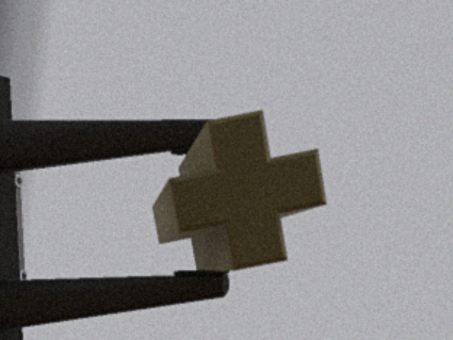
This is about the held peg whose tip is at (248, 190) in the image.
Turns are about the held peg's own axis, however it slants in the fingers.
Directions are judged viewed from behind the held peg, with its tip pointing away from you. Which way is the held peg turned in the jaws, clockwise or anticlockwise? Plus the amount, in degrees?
clockwise, 9°

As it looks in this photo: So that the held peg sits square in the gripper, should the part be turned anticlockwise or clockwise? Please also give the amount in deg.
clockwise, 9°
